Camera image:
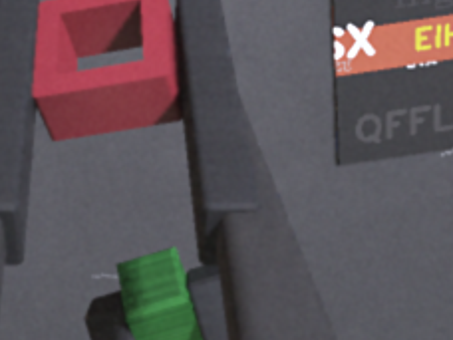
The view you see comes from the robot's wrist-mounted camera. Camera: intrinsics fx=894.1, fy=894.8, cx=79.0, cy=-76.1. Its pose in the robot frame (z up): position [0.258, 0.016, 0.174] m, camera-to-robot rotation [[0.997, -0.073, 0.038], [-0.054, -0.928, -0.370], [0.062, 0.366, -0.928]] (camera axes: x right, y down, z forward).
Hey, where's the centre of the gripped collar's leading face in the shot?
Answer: [116, 81]
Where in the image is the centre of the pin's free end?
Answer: [149, 279]
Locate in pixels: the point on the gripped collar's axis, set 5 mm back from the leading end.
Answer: [106, 55]
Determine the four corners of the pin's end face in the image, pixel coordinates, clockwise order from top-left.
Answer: [120, 263], [170, 249], [180, 295], [128, 310]
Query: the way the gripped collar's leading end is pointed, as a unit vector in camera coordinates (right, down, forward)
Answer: [0.26, 0.77, 0.58]
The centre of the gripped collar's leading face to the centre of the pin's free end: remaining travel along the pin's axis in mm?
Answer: 25.7 mm
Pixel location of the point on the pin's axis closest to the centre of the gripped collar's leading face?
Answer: [96, 157]
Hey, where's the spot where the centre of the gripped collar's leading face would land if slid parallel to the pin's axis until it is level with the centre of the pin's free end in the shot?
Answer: [163, 202]
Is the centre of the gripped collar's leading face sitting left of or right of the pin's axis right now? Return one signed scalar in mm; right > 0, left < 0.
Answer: 5.8
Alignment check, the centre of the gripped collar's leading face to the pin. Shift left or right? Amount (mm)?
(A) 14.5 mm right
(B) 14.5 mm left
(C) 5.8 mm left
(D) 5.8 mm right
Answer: C
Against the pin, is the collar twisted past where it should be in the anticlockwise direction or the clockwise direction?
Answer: clockwise
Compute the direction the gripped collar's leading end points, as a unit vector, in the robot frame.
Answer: [0.23, -0.94, -0.24]
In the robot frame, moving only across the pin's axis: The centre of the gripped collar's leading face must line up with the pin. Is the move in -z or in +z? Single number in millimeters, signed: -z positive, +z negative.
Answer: -11.2
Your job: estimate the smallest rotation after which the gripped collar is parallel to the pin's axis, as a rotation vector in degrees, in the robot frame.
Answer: [-2, -1, 1]
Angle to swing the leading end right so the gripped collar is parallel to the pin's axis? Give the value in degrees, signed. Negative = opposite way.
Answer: 1
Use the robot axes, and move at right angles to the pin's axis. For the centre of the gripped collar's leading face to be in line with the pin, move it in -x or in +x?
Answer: -x
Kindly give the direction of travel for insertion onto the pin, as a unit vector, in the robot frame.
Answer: [0.25, -0.95, -0.20]
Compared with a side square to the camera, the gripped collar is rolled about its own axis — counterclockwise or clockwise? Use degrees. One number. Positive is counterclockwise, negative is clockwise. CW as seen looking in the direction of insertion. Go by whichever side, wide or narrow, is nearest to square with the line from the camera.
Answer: -14
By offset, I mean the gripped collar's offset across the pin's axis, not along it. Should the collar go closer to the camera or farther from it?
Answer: Closer
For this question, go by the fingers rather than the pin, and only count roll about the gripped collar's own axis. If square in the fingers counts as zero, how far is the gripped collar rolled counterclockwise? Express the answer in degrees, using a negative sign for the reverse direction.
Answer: 0
